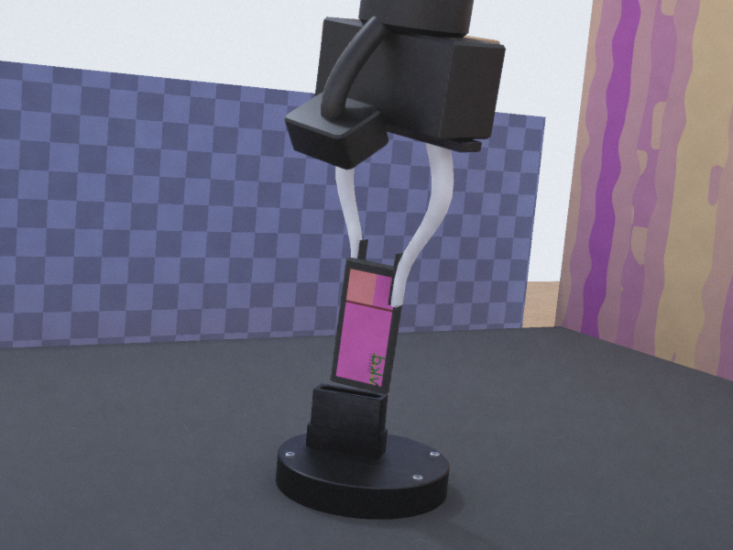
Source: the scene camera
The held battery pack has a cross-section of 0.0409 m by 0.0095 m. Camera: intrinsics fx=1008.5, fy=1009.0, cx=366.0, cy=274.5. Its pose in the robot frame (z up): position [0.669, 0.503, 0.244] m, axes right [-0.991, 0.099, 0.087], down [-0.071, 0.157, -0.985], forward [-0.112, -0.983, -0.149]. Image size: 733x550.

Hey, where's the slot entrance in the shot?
[350, 391]

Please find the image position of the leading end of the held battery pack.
[359, 385]

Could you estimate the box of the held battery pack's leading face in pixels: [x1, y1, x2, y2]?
[328, 376, 390, 395]

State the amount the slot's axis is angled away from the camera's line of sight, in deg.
75 deg

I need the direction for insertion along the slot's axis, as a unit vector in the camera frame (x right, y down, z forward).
[-0.09, 0.99, 0.15]

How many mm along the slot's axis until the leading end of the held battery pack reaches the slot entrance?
8.9 mm

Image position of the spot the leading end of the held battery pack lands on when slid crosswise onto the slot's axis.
[351, 378]

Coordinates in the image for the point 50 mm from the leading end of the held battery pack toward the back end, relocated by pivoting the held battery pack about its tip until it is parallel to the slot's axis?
[366, 312]

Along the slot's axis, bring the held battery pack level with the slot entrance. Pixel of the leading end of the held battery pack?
[358, 398]

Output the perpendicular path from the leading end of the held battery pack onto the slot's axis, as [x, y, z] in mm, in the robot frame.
[3.7, -16.8, 0.0]

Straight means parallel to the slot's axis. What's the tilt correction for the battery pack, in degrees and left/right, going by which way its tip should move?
3° right

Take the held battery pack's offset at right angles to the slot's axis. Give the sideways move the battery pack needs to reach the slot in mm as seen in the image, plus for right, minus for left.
-5.5 mm

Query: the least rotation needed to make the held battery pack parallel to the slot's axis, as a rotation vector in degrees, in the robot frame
[9, 2, 0]

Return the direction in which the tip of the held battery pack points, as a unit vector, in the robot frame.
[0.03, -0.15, -0.99]

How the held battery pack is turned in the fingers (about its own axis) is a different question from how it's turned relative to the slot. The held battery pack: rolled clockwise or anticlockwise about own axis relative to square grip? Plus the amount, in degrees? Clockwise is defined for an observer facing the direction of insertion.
Anticlockwise, 29 deg

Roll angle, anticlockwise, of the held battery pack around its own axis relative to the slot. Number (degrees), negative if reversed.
1

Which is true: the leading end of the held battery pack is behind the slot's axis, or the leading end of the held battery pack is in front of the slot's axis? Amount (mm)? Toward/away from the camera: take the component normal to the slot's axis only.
Hard to tell from this view: somewhere between 22.0 mm in front and 11.0 mm in front. A closer look or another angle would help.

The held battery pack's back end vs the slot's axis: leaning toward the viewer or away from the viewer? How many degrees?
Toward, 8 deg

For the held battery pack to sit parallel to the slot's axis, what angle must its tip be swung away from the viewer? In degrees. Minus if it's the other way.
-8

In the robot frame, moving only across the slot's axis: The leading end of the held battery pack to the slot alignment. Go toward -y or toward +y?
-y
